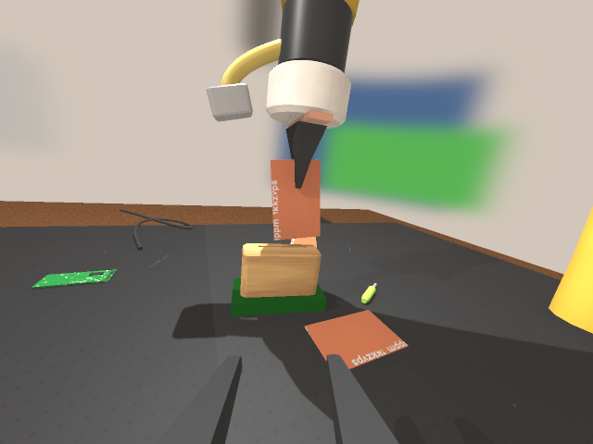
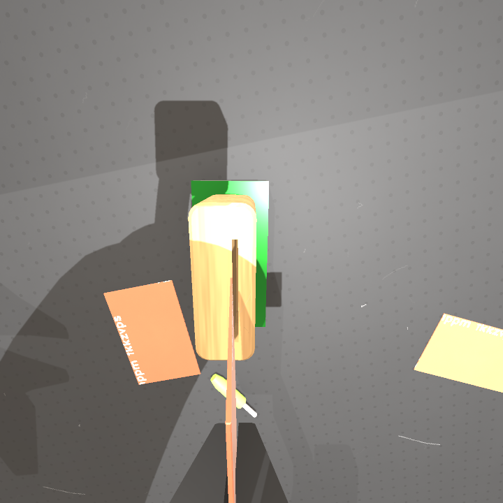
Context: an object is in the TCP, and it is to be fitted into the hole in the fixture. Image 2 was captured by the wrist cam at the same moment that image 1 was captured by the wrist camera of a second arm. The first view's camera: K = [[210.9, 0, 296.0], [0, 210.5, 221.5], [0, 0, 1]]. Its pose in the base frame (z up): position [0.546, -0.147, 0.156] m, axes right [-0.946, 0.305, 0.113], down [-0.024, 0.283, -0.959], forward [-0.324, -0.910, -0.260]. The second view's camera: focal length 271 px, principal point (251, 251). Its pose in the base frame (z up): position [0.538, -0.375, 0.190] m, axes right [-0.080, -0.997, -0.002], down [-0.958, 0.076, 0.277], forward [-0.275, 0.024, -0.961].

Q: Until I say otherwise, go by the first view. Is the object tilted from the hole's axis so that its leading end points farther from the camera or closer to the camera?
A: closer
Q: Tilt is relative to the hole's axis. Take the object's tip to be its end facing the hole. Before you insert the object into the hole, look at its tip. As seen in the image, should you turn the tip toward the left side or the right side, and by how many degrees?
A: The left side, 8 degrees
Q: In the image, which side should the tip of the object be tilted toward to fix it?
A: Left
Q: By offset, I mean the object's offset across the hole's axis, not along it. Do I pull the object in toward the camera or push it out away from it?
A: Pull it in toward the camera, 3.0 mm.
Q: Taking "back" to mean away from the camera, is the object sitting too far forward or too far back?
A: too far back
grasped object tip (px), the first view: (297, 238)
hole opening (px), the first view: (283, 246)
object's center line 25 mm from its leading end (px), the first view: (297, 216)
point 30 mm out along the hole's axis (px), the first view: (286, 221)
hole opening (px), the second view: (235, 293)
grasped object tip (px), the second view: (233, 332)
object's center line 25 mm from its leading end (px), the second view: (233, 361)
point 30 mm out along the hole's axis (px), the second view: (230, 325)
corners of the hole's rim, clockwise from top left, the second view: (231, 239), (238, 239), (238, 342), (233, 342)
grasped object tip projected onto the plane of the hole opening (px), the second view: (234, 320)
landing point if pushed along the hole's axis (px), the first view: (296, 247)
